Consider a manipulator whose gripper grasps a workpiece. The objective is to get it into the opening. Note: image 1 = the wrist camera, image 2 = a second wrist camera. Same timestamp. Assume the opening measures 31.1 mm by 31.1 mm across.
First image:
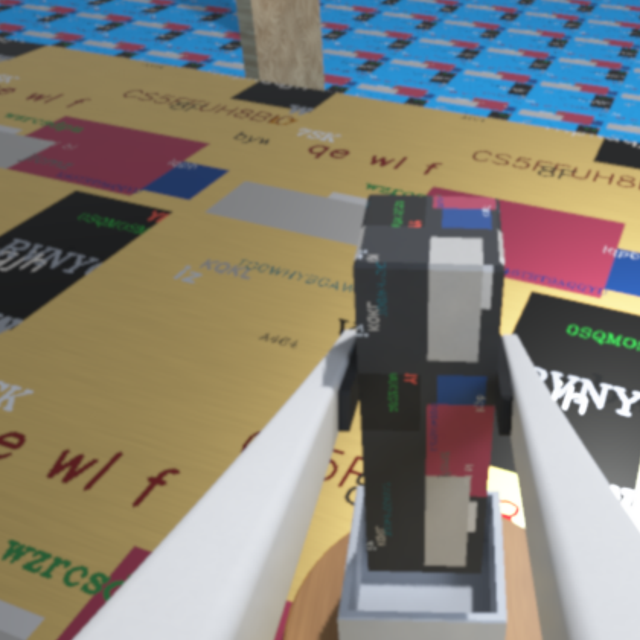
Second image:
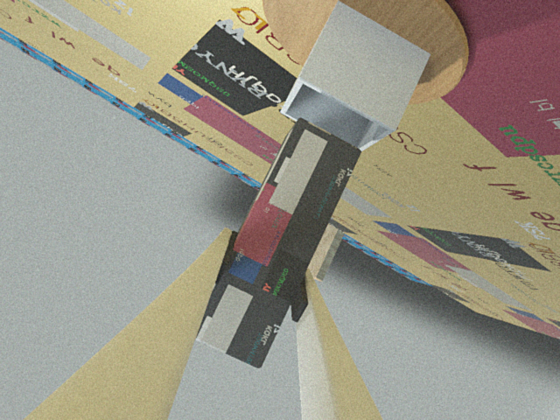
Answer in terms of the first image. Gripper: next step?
It's lined up and straight, so guide it straight in.

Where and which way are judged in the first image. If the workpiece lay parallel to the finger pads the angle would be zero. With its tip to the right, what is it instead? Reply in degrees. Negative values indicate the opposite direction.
0
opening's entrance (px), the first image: (425, 548)
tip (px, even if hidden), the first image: (426, 527)
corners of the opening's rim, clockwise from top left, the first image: (363, 491), (492, 494), (497, 613), (347, 610)
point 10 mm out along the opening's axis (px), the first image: (426, 518)
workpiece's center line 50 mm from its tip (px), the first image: (429, 347)
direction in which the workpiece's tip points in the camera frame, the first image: [-0.03, 0.84, 0.55]
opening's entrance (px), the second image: (331, 121)
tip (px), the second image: (322, 141)
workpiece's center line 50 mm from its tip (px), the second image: (258, 273)
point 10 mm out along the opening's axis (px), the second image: (320, 145)
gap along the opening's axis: 8.9 mm
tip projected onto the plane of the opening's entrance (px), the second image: (332, 119)
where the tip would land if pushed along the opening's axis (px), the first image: (426, 553)
